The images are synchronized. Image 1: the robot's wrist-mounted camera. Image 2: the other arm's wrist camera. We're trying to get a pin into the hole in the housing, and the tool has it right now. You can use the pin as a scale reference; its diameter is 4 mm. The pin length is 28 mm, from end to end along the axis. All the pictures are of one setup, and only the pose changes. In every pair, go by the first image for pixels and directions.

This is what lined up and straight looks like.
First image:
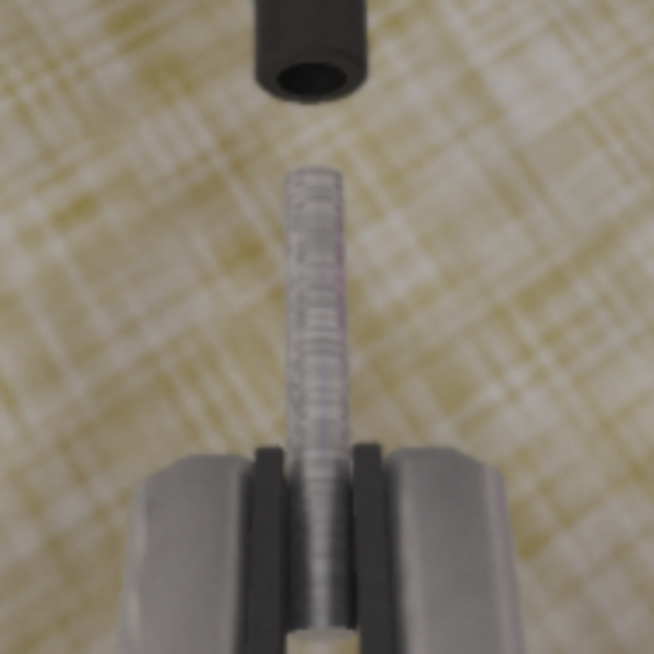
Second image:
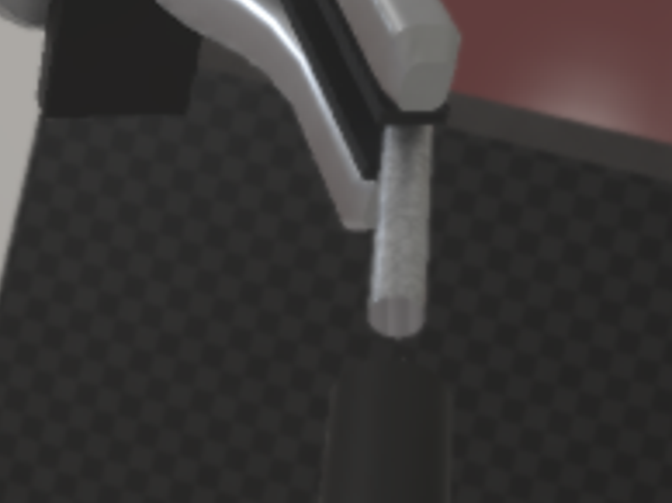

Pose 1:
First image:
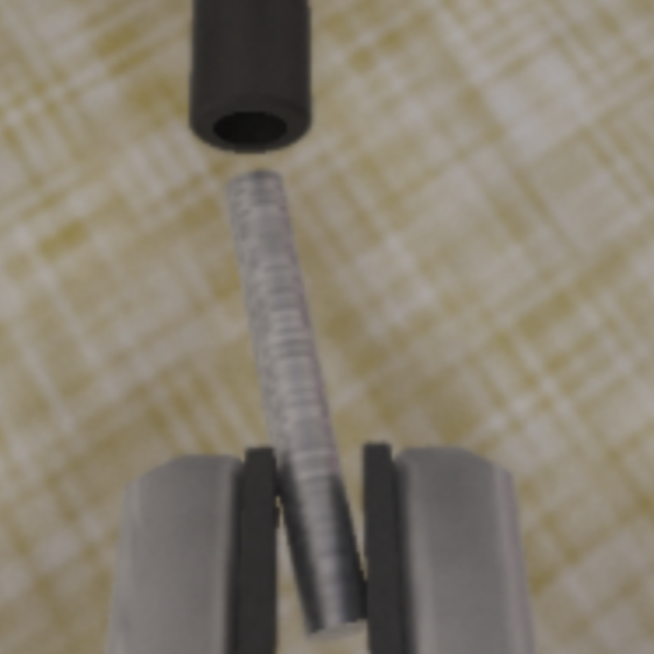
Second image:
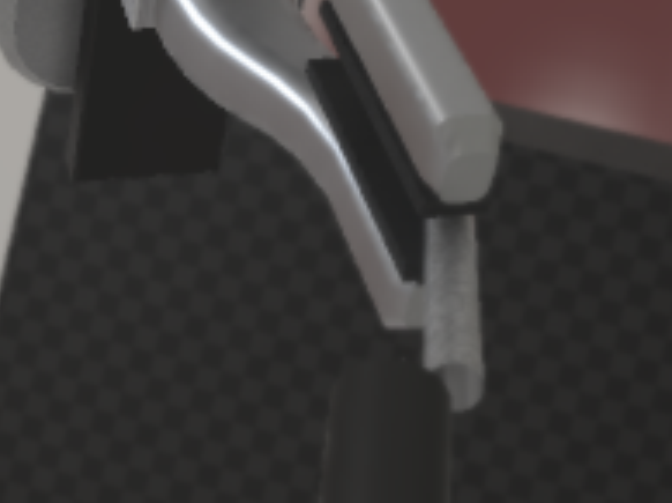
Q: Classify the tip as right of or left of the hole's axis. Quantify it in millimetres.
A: 0 mm
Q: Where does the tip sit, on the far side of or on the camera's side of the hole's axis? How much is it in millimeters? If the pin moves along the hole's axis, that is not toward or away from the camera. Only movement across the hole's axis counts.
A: 4 mm to the far side
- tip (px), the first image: (253, 184)

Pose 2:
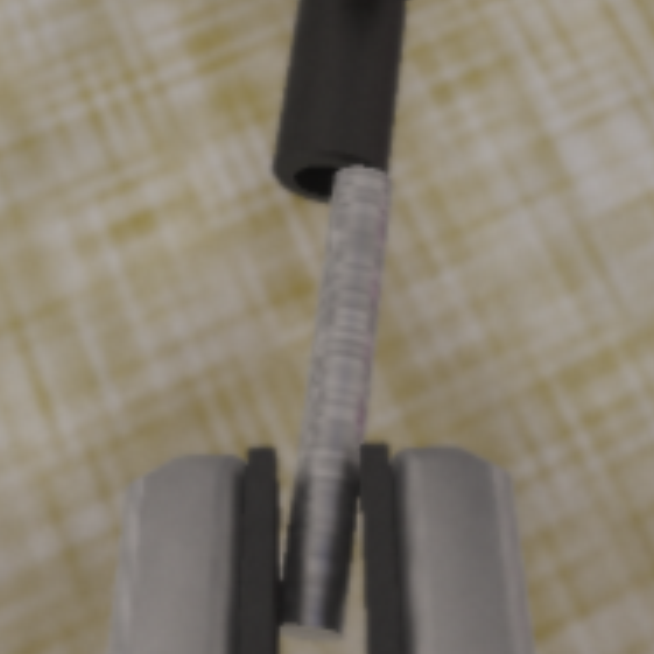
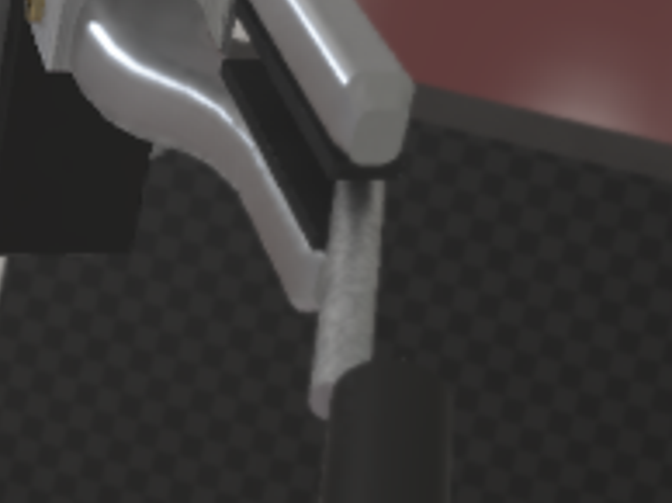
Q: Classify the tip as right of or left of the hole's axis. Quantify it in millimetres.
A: 2 mm right
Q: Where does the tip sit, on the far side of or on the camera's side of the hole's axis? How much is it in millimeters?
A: 3 mm to the camera's side
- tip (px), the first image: (363, 180)
